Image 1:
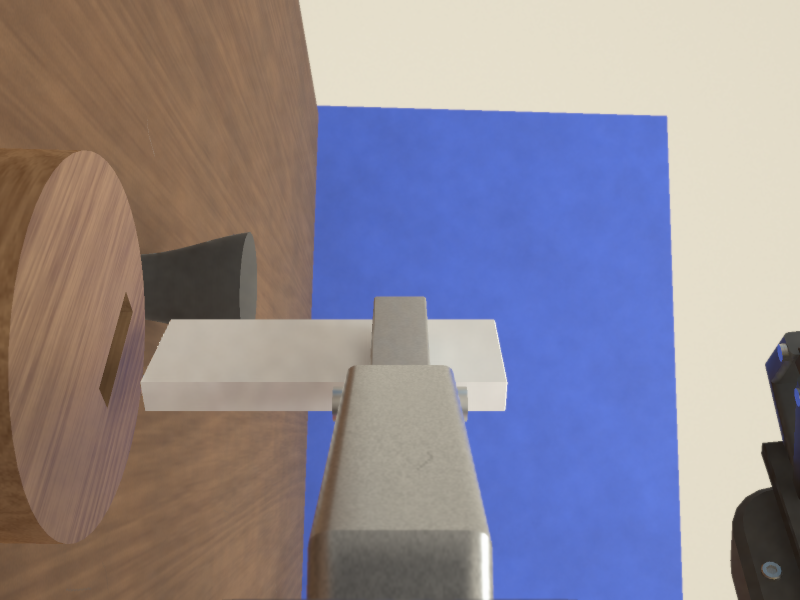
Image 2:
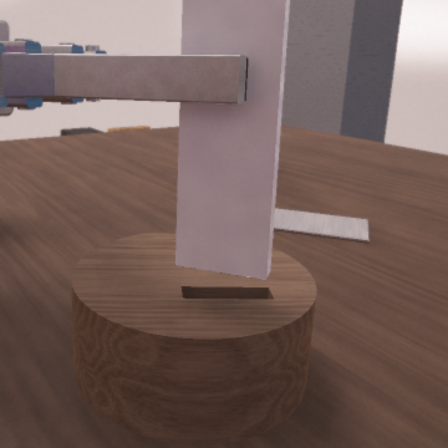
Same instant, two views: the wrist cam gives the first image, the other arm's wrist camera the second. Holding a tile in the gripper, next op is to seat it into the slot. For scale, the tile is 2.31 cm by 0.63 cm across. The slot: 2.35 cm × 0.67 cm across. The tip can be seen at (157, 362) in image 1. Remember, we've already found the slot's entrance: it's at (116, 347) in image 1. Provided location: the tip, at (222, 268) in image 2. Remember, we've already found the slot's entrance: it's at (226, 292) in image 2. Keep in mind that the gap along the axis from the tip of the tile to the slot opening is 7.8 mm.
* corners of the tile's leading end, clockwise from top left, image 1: (170, 319), (173, 345), (144, 410), (139, 382)
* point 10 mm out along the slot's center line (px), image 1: (168, 349)
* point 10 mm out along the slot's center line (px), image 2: (228, 257)
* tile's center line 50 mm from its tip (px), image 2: (232, 66)
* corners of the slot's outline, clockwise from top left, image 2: (181, 286), (268, 287), (274, 299), (182, 298)
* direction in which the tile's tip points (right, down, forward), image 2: [-0.01, 0.97, 0.23]
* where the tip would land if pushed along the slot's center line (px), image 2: (220, 296)
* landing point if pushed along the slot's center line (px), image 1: (117, 361)

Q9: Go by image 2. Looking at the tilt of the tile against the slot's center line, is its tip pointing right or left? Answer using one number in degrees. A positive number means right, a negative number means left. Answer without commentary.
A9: +0.4

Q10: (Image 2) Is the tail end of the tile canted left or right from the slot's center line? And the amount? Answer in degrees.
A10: left, 0.4°

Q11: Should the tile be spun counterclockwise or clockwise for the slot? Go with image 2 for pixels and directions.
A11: Counterclockwise

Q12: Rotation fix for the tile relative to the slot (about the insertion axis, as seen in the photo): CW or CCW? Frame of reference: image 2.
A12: CCW

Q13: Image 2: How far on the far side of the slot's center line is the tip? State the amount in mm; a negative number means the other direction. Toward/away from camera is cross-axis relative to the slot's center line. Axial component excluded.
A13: -2.4

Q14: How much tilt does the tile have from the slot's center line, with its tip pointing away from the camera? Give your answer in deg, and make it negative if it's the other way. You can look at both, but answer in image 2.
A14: -2.1

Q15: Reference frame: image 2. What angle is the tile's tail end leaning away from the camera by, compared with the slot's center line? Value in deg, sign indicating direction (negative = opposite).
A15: +2.1

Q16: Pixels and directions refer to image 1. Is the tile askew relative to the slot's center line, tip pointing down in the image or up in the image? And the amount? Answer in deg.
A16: down, 1.2°
